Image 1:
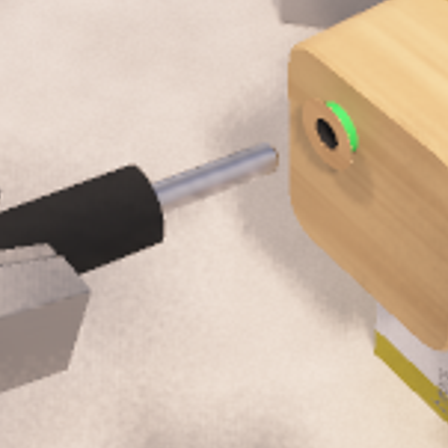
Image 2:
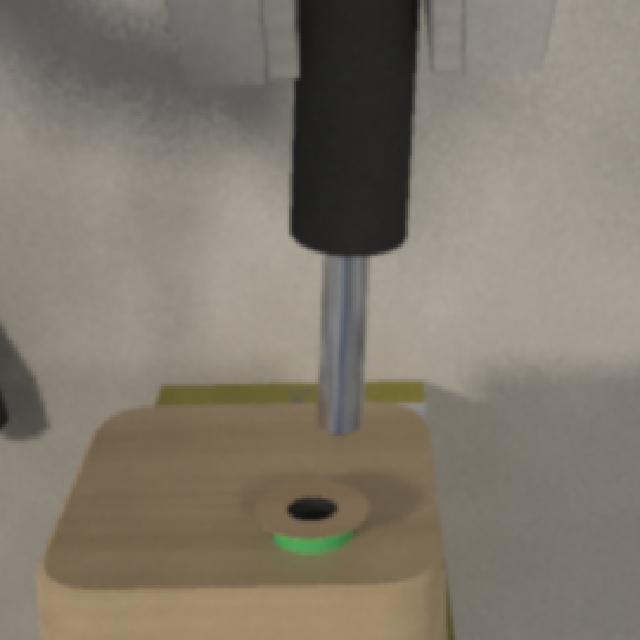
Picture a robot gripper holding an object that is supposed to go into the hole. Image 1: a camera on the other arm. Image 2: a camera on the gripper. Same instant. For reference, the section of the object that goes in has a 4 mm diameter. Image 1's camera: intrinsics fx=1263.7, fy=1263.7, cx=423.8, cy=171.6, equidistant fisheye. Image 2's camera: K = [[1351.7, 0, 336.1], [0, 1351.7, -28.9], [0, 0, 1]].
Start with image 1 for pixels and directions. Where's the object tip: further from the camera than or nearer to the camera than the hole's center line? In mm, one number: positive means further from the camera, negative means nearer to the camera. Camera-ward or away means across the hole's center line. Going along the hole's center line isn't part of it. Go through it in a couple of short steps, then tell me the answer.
Image 1: tip at (273, 155), hole at (326, 134)
Image 2: tip at (339, 427), hole at (312, 509)
Let g be the gap along the axis, d the offset away from image 1's camera, and s the offset downward in image 1
s ≈ -0.8 mm
In image 1 it looks 7.1 mm out along the axis: 0.89 g + 0.46 d = 7.1
In image 2 it looks 2.6 mm across the axis (right is positive): 0.68 d - 0.74 s = 2.6
Solving: g = 6.5 mm, d = 3.0 mm
Answer: 3.0

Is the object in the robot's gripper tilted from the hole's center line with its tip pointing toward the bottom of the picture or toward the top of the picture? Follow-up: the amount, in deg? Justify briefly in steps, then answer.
Tip at (273, 155)
30 mm back along its center line: (52, 239)
If it were straight, that would be at (63, 269)
The difference has a component of 32.0 px toward the top of the picture
At about 8.84 px/mm, that's 32.0 / 8.84 = 3.6 mm
Its tail end leans asin(3.6 / 30) = 7° that way, so its tip points toward the bottom of the picture
Answer: 7° down

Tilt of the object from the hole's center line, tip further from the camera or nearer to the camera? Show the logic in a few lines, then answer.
If it were straight, the object would be seen about 65° from end-on
It's seen about 63° from end-on
Its tail end leans 65 - 63 = 2° nearer to the camera, so its tip points further from the camera
Answer: further

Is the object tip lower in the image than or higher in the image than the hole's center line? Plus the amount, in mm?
0.8 mm higher
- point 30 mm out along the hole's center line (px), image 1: (120, 246)
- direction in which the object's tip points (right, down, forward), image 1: [0.78, -0.32, 0.54]
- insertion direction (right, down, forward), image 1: [0.74, -0.43, 0.51]
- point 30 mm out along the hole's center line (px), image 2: (301, 165)
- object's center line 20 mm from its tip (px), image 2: (349, 209)
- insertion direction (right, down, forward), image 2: [0.03, 0.99, 0.12]
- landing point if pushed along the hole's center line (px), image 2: (341, 498)
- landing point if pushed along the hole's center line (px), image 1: (314, 133)

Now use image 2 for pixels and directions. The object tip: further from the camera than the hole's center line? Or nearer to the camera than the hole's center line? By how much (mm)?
1.6 mm further

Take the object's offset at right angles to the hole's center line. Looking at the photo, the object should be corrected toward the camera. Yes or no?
Yes
